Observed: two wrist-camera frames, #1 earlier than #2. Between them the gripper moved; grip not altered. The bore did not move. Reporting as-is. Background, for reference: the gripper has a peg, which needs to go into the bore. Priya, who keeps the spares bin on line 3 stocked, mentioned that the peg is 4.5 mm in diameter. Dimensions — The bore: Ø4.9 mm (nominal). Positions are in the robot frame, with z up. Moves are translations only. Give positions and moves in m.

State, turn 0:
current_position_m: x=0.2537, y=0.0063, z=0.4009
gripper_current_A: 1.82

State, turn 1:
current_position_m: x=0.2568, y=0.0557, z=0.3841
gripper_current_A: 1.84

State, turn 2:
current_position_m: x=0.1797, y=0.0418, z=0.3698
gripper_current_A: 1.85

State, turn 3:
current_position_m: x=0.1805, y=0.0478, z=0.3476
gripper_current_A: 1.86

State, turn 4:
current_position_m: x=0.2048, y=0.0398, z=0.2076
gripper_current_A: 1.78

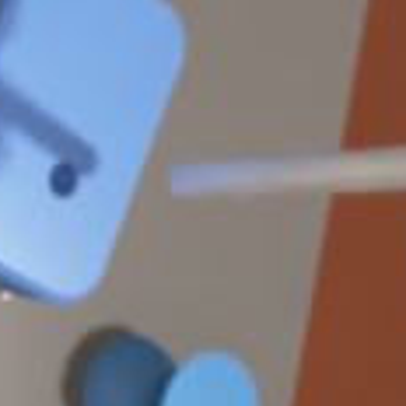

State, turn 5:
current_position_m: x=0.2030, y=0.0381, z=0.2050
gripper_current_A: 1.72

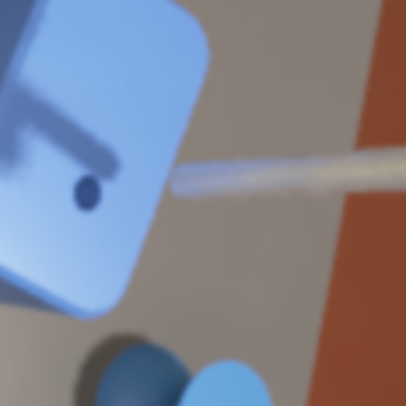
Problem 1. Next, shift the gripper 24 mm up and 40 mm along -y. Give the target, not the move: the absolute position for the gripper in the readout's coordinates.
x=0.2030, y=-0.0019, z=0.2290
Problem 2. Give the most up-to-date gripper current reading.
1.72 A
